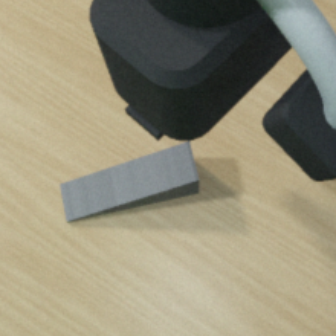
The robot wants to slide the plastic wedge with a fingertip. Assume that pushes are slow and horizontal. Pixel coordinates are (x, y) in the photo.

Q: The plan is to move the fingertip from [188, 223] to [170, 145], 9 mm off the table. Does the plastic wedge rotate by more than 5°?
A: Yes

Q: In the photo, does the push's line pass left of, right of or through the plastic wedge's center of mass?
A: Right of it

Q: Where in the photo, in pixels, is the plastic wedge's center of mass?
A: [146, 181]

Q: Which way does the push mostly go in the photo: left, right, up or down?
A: up
